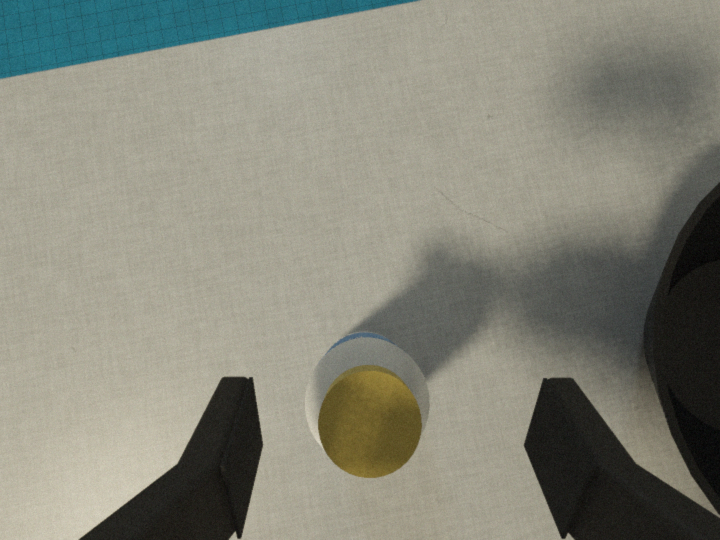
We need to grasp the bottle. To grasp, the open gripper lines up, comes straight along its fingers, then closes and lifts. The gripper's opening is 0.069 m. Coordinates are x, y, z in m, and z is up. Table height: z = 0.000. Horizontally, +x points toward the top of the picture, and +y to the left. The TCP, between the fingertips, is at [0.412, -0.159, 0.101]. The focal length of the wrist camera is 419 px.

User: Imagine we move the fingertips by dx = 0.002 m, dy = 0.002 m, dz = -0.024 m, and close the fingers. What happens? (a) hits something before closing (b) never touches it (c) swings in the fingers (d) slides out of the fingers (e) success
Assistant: e

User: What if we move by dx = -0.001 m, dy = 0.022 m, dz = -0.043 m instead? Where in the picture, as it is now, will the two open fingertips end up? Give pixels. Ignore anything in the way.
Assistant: [223, 387] and [418, 387]

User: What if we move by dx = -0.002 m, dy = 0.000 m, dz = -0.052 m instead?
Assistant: [290, 386] and [475, 386]

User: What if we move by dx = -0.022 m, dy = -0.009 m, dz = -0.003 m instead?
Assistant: [293, 499] and [566, 499]

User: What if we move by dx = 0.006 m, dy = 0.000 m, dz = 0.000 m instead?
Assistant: [259, 389] and [531, 390]
